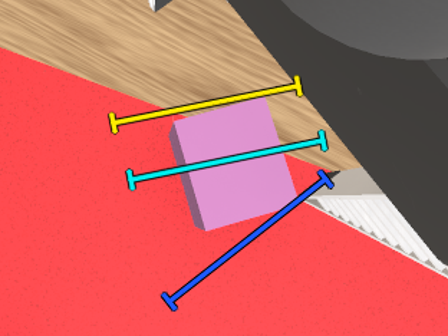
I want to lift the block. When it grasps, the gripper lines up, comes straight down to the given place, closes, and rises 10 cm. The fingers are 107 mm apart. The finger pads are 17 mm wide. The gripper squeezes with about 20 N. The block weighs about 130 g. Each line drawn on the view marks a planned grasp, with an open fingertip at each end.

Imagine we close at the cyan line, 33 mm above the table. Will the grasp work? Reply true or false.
true
